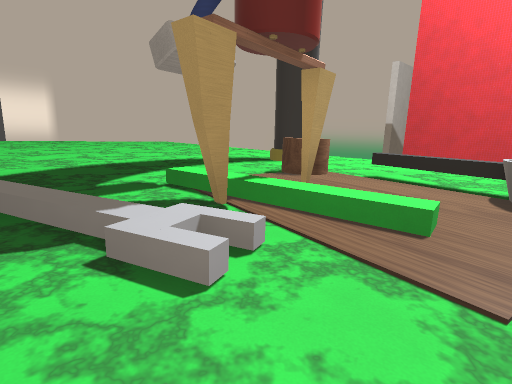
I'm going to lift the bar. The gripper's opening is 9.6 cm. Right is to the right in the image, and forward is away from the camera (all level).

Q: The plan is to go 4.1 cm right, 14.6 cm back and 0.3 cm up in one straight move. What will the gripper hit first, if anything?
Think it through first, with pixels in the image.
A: Path of the gripper's tip: (270, 192) to (462, 302)
Height above the table: 0.5 cm to 0.7 cm
After 3.7 cm, a finger hits the wrench at (230, 210).
Answer: The wrench
